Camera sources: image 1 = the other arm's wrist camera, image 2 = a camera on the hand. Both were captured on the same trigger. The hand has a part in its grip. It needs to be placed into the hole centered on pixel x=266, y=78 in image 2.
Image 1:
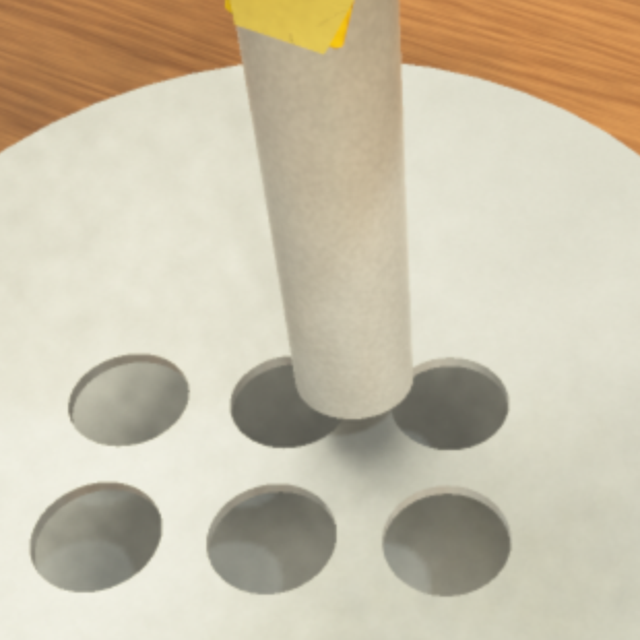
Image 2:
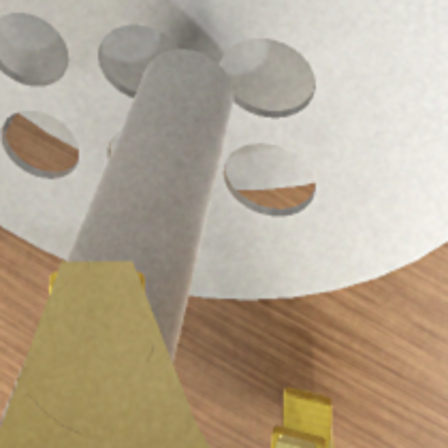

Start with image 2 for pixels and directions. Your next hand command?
Swing the part's back end 5° farther from the camera, pivoting on its tip. Shift the part 14 mm right and 3 mm closer to the camera. Then slide it straight in.
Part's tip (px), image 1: (354, 375)
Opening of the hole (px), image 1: (449, 402)
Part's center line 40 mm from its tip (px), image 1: (330, 133)
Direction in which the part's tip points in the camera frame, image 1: [-0.02, 0.61, 0.79]
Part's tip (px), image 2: (187, 90)
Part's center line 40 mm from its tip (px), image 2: (138, 243)
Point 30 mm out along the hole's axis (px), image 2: (246, 196)
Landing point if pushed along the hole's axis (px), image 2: (193, 70)
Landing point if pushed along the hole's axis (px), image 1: (358, 401)
